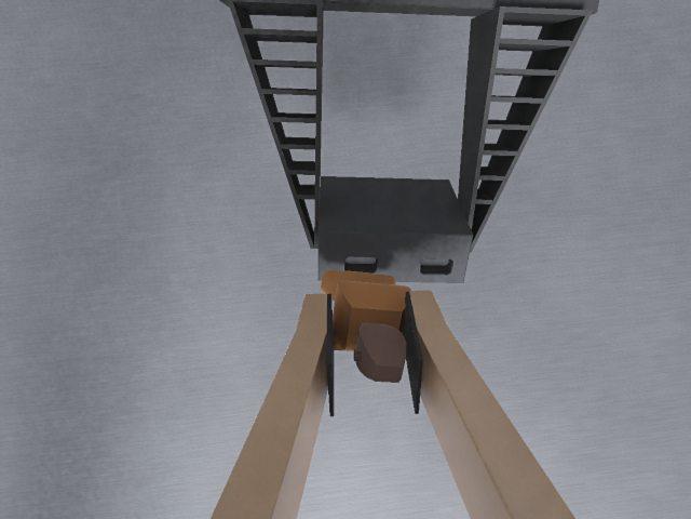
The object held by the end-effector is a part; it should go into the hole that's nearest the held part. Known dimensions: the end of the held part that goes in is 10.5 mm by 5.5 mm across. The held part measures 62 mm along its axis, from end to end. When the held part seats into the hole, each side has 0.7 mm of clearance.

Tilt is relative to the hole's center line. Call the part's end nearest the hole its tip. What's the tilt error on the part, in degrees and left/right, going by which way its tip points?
6° left

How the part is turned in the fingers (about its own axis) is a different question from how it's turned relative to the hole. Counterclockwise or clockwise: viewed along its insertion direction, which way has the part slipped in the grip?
It has slipped clockwise in the grip.

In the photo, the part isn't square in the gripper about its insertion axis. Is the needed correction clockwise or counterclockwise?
Counterclockwise

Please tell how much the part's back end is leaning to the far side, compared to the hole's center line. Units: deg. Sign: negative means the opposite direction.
-11

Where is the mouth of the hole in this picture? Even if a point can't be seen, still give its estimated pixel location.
[361, 265]

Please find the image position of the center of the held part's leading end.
[356, 277]

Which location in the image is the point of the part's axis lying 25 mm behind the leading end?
[366, 308]

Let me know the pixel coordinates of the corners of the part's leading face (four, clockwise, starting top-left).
[344, 270], [370, 272], [367, 285], [342, 282]

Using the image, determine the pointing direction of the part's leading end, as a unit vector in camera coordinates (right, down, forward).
[-0.11, -0.36, 0.93]

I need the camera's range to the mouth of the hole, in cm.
20.0 cm

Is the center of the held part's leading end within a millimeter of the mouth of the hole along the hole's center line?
No

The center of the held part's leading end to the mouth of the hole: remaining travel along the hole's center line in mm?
8.9 mm

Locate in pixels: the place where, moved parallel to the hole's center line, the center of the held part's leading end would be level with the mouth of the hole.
[355, 264]

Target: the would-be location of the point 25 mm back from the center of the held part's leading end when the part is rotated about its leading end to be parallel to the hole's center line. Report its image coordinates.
[359, 322]

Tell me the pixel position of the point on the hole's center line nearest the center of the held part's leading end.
[362, 278]
